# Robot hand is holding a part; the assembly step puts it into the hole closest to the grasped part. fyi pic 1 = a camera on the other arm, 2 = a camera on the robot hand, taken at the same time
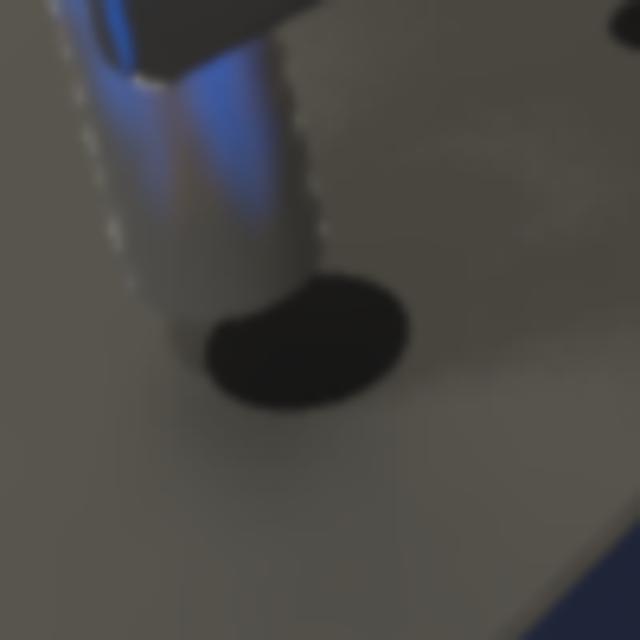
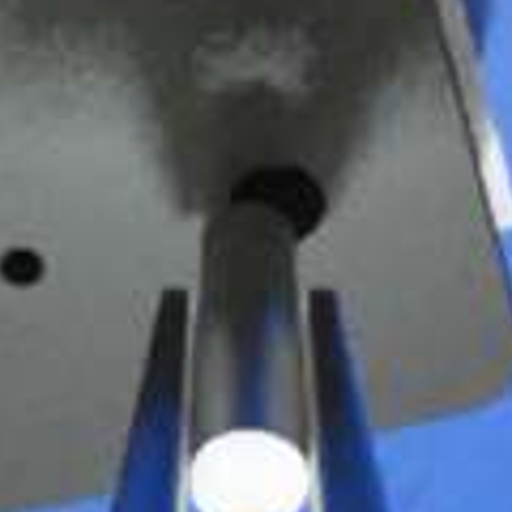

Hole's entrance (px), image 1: (307, 341)
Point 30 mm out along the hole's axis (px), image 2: (284, 377)
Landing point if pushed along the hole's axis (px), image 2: (247, 217)
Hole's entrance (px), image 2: (277, 204)
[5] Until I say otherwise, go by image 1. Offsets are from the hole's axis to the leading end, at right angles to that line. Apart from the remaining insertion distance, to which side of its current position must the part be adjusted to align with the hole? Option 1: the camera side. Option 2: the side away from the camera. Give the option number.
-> 1
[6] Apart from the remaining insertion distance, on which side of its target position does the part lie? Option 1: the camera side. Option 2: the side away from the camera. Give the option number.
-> 2
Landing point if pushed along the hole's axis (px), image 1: (244, 326)
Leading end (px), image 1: (225, 251)
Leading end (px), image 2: (247, 244)
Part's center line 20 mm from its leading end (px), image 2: (248, 361)
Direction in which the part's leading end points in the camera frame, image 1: [0.12, 0.69, 0.71]
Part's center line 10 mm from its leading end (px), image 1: (188, 104)
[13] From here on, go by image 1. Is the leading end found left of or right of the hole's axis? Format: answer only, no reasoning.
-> Left
